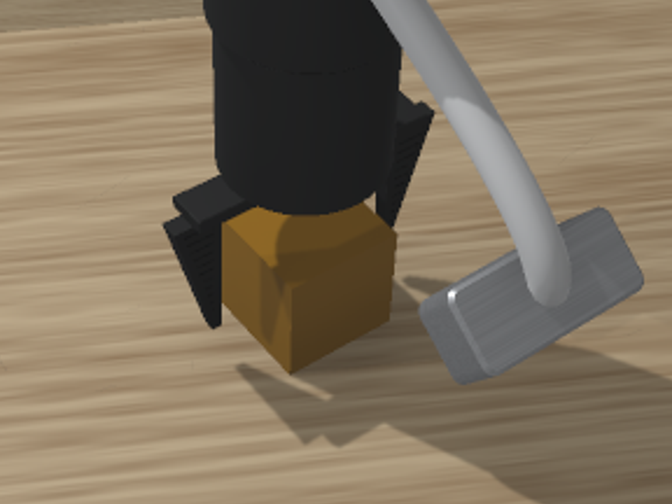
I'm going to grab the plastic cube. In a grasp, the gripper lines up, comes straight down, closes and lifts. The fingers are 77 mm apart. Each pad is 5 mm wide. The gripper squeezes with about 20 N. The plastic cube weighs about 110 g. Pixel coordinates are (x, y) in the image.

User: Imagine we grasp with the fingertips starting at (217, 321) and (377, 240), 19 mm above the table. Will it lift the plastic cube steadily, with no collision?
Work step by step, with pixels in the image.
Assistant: Way in: clear.
The fingers overlap it by 30 mm from their tips.
Width at the pads: 48 mm
Once gripped, the pads press on it head-on.
Weight: about 110 g
Center of mass: (304, 267), 1 mm horizontally from the middle of where it's gripped
The pads can hold that.
Answer: Yes
